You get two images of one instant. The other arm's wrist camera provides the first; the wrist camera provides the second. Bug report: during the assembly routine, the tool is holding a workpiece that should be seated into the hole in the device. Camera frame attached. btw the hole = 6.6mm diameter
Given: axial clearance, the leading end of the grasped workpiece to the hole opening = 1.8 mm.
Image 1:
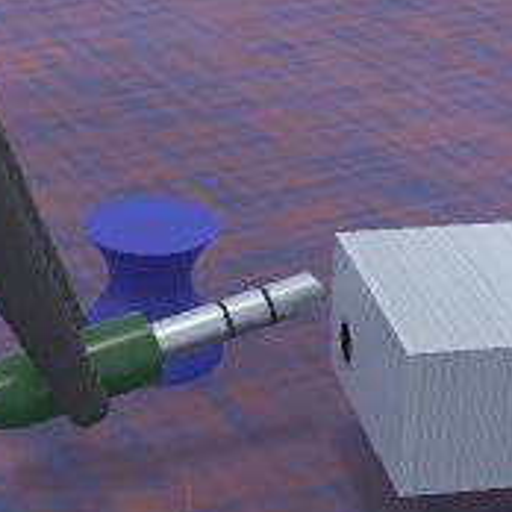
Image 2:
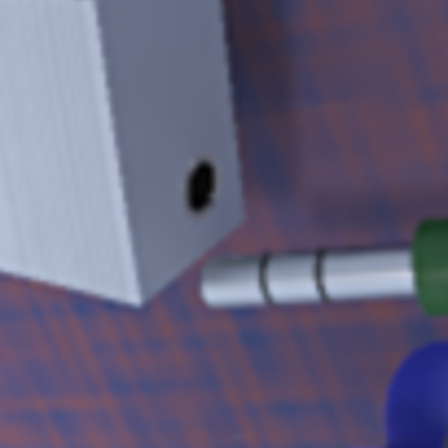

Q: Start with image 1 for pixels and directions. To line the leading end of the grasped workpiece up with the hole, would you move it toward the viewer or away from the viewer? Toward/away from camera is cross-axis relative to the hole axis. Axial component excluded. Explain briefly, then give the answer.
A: Image 1: leading end at [317, 288], hole at [346, 342]
Image 2: leading end at [207, 283], hole at [201, 186]
Let g be the gap along the axis, d the offset away from image 1's camera, and s the offset downward in image 1
s ≈ -8.8 mm
In image 1 it looks 3.8 mm out along the axis: 0.97 g + 0.25 d = 3.8
In image 2 it looks 11.7 mm across the axis (down is positive): 0.49 d - 0.87 s = 11.7
Solving: g = 1.8 mm, d = 8.3 mm
Final answer: Toward
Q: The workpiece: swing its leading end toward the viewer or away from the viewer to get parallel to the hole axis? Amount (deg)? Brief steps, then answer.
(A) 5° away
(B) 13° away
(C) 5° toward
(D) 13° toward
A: If it were straight, the workpiece would be seen about 76° from end-on
It's seen about 71° from end-on
Its tail end leans 76 - 71 = 5° toward the viewer, so its leading end points away from the viewer
Final answer: C
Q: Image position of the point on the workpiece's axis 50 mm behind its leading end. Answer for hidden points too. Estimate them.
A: [30, 385]
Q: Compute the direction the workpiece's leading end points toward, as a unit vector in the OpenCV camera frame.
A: [0.93, -0.26, 0.27]
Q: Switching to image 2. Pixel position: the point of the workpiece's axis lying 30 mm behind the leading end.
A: [430, 267]
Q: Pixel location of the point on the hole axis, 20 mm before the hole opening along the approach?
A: [340, 213]
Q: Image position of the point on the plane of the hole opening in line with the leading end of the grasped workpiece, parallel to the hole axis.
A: [196, 280]
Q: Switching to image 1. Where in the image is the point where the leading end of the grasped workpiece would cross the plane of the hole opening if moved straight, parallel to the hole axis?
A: [328, 287]
